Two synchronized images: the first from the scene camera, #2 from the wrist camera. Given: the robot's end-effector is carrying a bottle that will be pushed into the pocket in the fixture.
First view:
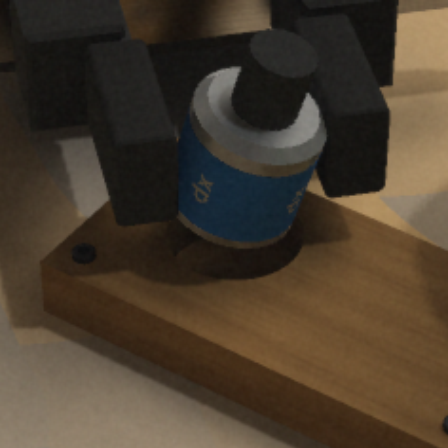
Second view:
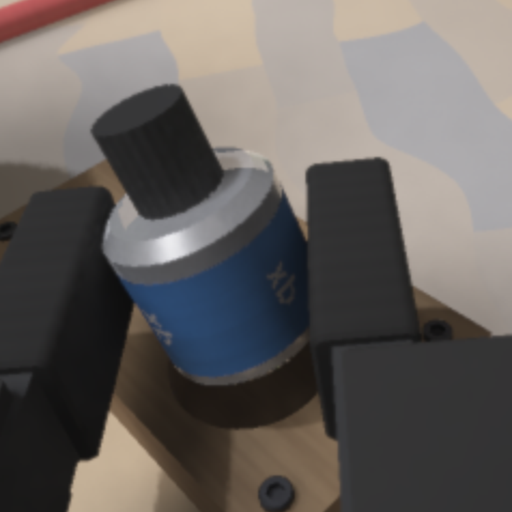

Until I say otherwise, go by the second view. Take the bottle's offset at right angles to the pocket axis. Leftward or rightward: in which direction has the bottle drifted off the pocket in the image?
Rightward
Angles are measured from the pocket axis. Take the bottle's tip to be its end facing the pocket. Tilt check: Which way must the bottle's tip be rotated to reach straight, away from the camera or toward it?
The tip must be rotated 10° away from the camera.
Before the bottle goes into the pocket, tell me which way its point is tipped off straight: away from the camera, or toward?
Toward
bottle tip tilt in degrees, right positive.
12
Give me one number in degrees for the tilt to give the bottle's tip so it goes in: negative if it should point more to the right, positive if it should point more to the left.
+12°
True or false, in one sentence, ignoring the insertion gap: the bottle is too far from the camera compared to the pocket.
False, it is not too far from the camera.
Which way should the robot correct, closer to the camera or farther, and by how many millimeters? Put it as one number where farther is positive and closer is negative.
+0.8 mm
